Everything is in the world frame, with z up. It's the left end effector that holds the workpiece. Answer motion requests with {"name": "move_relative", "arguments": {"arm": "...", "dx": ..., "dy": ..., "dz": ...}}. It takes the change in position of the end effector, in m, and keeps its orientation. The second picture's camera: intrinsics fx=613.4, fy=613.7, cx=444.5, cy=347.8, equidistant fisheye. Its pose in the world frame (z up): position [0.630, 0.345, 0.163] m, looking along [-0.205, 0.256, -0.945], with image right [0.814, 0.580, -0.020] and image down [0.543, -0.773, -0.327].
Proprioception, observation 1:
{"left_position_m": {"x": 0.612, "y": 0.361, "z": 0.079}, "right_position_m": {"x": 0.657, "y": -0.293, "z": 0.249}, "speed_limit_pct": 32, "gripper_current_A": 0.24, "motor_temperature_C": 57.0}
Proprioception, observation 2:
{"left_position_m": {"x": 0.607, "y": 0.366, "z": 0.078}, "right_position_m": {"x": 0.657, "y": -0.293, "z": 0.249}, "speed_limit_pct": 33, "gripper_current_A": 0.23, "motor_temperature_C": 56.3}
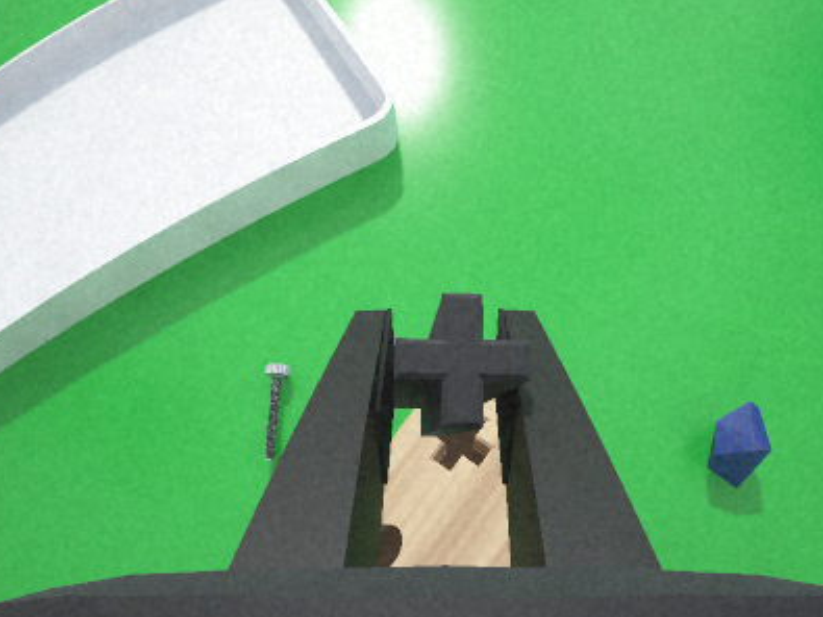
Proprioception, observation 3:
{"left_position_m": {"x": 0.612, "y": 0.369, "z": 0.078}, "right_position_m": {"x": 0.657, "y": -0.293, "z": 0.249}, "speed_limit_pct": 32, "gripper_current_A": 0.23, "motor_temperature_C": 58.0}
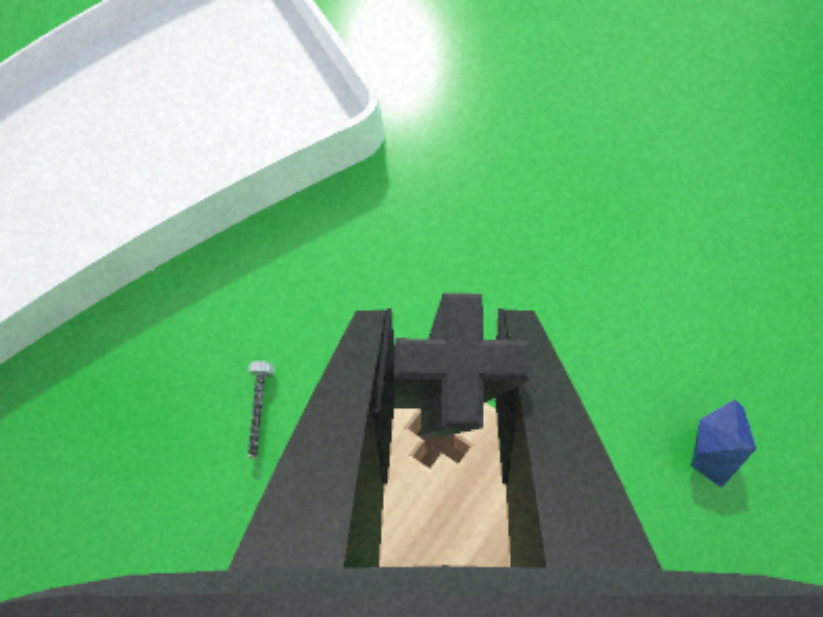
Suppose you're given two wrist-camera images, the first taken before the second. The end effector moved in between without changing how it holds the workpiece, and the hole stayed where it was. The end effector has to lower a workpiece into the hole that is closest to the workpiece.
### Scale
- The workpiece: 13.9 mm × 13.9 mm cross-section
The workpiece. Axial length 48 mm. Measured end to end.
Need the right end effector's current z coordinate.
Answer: 0.249 m

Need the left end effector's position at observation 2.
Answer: {"x": 0.607, "y": 0.366, "z": 0.078}

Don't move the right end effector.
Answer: {"name": "move_relative", "arguments": {"arm": "right", "dx": 0.000, "dy": 0.000, "dz": 0.000}}
